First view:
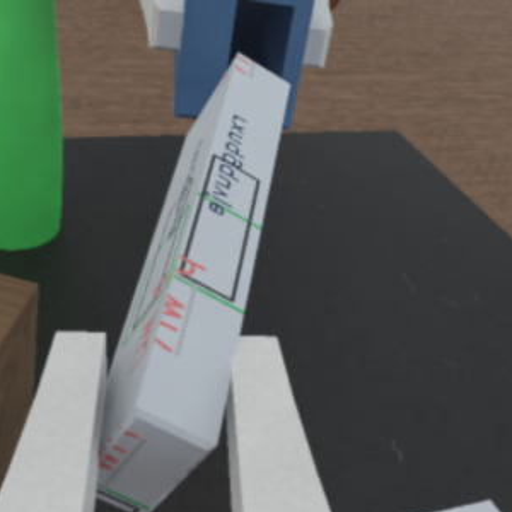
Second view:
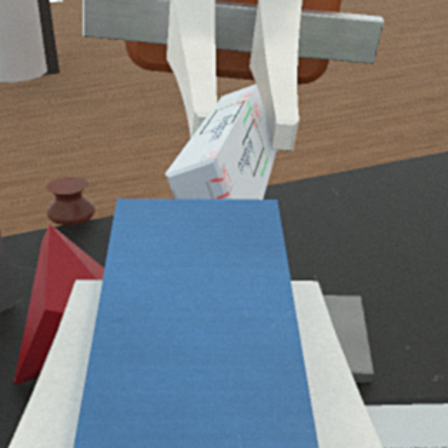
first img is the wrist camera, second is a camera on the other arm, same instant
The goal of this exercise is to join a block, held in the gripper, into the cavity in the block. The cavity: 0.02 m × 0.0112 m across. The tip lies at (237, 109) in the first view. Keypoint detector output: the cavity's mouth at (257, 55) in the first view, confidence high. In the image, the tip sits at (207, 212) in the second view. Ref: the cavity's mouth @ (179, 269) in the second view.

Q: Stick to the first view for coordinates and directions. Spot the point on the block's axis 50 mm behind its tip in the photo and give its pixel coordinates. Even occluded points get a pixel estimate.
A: (187, 291)

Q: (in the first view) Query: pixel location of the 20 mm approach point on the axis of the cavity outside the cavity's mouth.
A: (264, 91)

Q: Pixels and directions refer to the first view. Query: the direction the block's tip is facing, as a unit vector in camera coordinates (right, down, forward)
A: [0.18, -0.74, 0.64]

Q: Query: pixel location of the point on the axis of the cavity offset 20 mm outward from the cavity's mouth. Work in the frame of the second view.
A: (181, 210)

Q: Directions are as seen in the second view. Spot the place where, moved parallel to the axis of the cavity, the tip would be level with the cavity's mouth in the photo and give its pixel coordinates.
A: (208, 281)

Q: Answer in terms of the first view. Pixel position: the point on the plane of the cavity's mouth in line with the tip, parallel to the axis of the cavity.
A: (231, 65)

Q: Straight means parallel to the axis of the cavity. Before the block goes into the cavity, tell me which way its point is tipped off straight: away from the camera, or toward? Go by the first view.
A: Toward

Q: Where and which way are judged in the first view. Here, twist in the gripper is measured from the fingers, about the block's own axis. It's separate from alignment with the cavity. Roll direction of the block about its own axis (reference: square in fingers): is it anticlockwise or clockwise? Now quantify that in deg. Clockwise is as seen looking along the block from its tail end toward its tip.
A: clockwise, 25.9°

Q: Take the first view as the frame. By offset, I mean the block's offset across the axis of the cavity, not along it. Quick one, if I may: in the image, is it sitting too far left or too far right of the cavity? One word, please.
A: left

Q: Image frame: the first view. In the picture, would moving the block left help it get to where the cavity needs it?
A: No

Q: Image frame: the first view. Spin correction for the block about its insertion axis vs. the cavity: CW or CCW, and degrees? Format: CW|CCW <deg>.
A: CCW 21.9

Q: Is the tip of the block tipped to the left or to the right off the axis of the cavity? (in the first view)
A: right

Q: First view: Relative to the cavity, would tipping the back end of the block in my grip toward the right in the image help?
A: Yes

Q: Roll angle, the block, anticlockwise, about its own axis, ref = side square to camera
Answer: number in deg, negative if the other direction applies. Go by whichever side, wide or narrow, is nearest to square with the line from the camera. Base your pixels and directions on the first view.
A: -16.5

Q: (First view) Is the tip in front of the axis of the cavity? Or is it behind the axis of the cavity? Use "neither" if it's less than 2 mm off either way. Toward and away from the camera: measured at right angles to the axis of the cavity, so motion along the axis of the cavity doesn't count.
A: neither
